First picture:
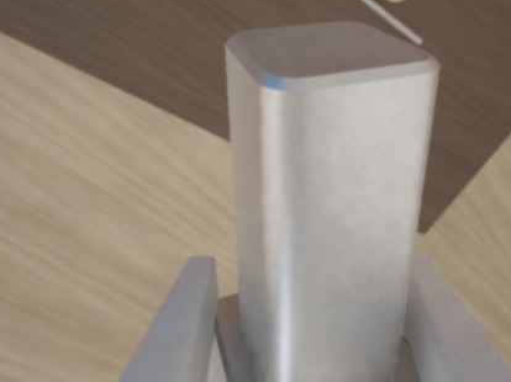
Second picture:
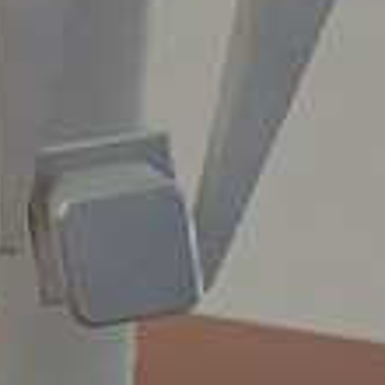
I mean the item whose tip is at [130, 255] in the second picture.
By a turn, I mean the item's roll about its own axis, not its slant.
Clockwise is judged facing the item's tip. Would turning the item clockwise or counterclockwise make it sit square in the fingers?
Clockwise

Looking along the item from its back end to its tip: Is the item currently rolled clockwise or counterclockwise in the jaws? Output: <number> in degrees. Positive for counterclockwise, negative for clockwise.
-21

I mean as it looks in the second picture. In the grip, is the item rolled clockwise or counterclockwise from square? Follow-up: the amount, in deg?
21 degrees counterclockwise

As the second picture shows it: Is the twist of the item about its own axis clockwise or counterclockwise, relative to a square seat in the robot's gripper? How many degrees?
21 degrees counterclockwise
